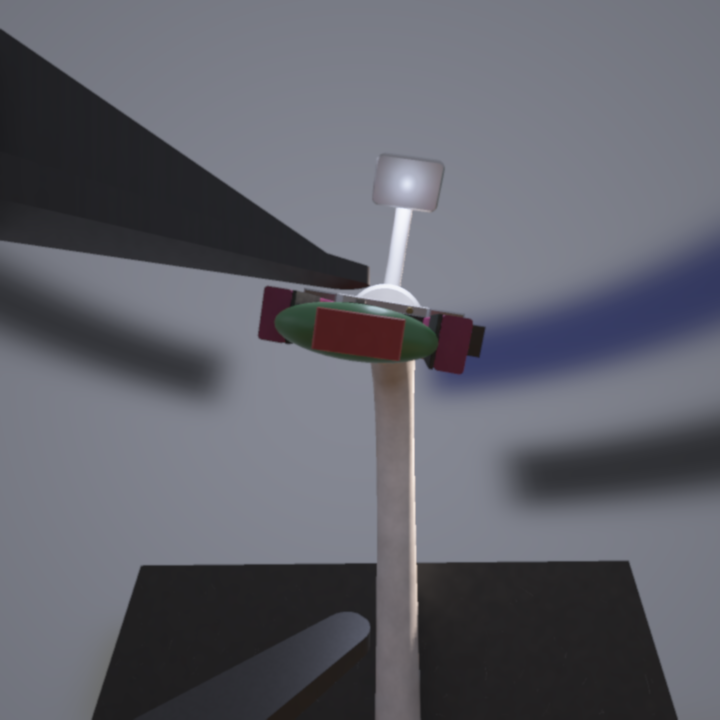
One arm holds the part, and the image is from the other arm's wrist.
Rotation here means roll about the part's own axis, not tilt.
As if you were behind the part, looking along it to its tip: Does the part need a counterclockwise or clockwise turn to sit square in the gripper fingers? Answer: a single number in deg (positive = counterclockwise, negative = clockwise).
2

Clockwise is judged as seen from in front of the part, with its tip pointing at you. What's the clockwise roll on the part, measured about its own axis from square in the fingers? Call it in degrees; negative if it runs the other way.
-2
